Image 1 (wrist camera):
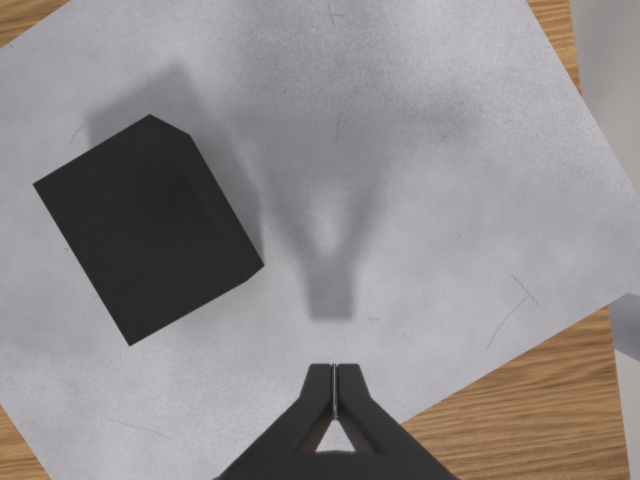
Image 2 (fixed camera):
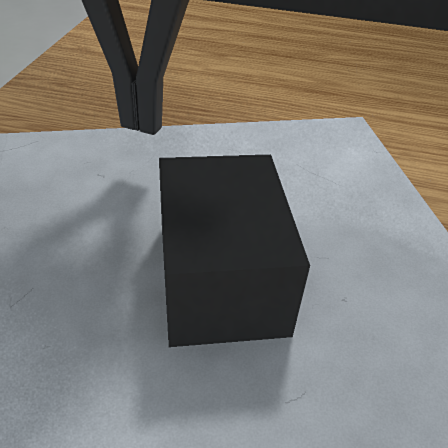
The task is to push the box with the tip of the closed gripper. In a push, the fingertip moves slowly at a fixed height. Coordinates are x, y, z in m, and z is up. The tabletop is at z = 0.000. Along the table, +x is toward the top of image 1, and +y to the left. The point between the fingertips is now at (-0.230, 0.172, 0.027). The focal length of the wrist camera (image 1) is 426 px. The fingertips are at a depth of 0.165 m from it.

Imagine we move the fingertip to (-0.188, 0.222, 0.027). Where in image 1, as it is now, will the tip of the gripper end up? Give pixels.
(201, 268)

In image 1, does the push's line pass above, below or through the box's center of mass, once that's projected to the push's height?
Through it

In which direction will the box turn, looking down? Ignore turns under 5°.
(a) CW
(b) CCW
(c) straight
c
